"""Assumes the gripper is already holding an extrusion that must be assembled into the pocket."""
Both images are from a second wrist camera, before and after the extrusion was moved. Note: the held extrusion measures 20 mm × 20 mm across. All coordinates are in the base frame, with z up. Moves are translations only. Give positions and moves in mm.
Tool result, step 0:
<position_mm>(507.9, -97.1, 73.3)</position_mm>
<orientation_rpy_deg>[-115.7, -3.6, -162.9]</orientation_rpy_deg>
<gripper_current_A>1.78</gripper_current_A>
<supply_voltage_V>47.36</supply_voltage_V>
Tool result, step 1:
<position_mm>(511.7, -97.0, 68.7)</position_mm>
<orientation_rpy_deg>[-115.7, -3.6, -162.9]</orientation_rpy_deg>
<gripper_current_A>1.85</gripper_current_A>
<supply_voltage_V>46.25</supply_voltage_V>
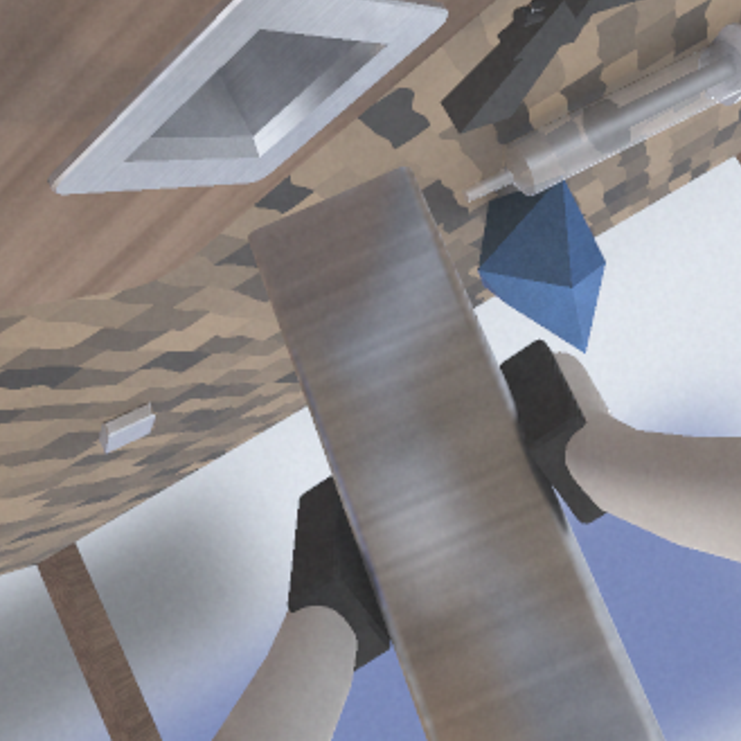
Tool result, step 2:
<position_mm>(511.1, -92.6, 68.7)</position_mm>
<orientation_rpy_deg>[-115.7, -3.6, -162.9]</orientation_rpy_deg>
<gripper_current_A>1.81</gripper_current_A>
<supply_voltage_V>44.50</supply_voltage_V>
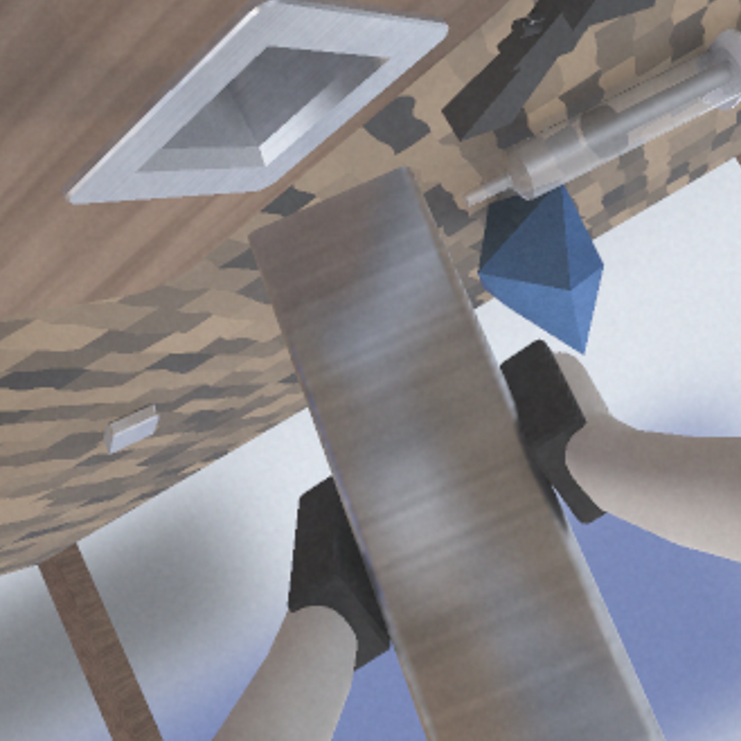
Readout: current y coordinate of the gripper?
-92.6
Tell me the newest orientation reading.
[-115.7, -3.6, -162.9]
